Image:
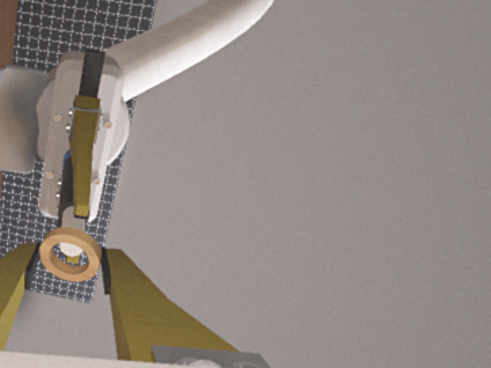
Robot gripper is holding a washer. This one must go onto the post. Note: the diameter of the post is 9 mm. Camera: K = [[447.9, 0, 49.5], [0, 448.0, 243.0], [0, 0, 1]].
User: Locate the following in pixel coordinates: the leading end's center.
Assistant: [72, 250]
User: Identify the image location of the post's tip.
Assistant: [72, 245]
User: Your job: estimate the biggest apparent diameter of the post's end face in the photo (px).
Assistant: 24 px
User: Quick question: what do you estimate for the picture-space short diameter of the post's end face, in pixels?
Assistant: 21 px
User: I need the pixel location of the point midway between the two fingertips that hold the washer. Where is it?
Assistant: [70, 251]
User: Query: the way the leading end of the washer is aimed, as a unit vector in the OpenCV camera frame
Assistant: [0.30, -0.64, 0.71]
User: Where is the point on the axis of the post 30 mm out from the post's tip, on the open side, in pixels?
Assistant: [69, 297]
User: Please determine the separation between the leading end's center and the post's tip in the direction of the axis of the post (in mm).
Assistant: 10.5 mm
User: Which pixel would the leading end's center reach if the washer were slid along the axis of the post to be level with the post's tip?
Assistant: [72, 234]
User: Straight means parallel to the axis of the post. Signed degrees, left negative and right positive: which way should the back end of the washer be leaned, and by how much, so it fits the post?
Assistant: +14°
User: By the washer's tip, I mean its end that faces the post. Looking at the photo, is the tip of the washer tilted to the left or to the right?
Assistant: To the right.
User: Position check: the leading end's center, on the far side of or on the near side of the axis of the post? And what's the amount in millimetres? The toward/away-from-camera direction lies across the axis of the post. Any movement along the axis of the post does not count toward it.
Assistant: Near side, 4.7 mm
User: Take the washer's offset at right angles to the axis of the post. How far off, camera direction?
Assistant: 4.7 mm too close to the camera.
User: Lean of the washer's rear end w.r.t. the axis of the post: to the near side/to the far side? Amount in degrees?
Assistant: Far side, 10°
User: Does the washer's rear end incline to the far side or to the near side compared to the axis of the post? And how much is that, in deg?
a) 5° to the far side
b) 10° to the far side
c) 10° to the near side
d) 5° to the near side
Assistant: b
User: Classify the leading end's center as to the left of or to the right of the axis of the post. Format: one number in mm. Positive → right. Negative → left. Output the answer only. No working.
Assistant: 0.0
